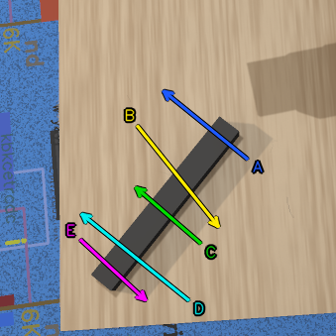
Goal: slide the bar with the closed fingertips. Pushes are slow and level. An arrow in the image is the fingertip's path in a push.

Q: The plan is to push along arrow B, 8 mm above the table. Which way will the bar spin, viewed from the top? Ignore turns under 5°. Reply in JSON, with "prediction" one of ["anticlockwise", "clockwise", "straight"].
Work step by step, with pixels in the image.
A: The push goes from [137, 126] to [217, 226].
In the image, it goes mostly down.
The center of mass is at [167, 202].
The push's line passes right of the center of mass.
Pushing down, right of the center of mass, turns it clockwise.
Answer: {"prediction": "clockwise"}
